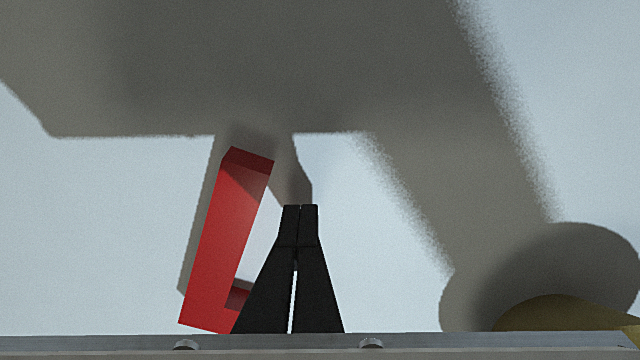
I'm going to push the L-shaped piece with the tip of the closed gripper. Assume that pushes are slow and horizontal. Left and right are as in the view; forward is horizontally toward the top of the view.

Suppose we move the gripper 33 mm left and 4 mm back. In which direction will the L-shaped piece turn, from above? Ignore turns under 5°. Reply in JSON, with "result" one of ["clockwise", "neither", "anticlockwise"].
{"result": "anticlockwise"}

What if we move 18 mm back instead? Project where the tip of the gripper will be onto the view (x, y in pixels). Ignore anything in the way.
(302, 254)

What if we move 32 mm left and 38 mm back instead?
(228, 291)

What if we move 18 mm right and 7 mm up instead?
(350, 227)

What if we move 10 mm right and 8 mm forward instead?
(327, 196)
